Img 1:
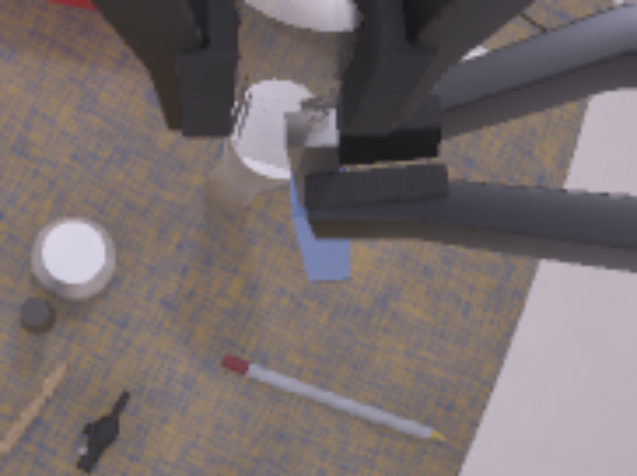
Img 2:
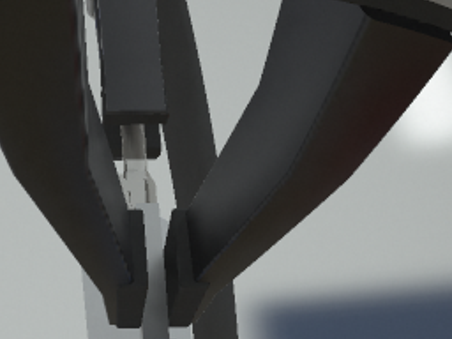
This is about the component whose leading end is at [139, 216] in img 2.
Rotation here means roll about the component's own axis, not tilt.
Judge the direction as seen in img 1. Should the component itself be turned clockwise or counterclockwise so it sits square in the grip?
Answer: counterclockwise

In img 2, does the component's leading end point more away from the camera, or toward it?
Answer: toward

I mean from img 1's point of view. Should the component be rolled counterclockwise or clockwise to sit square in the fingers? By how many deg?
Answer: counterclockwise, 19.5 degrees

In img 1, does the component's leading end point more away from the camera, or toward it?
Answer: away

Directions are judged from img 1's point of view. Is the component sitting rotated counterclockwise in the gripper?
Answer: no
